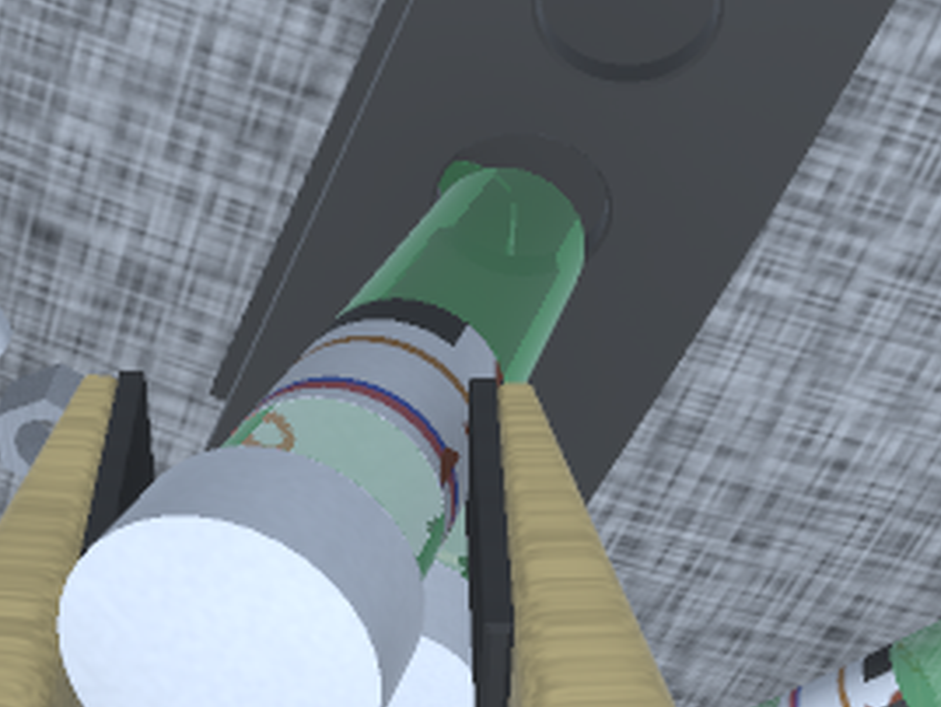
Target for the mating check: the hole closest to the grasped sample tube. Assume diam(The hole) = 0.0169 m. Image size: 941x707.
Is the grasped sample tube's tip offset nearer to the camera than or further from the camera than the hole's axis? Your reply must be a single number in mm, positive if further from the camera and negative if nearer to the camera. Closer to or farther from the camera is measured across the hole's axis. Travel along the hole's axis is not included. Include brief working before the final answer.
Leading end at (507, 240), hole at (521, 209)
Gap along the axis ≈ 8.8 mm
Pushed straight in, it lands at (513, 189)
Its miss has a component of 19.2 px nearer to the camera
Scale that way ≈ 8.48 px/mm
Offset = 19.2 / 8.48 = 2.3 mm
Final answer: -2.3
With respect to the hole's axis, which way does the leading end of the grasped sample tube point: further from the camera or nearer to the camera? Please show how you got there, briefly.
Leading end at (507, 240)
50 mm back along its center line: (360, 459)
If it were straight, that would be at (461, 640)
The difference has a component of 141.5 px nearer to the camera
At about 10.09 px/mm, that's 141.5 / 10.09 = 14.0 mm
Its back end leans asin(14.0 / 50) = 16° that way, so its leading end points further from the camera
Final answer: further
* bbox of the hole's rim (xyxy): [435, 136, 607, 278]
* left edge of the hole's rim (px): (435, 200)
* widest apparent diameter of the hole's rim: 172 px
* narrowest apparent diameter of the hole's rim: 141 px
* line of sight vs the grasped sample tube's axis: 20°
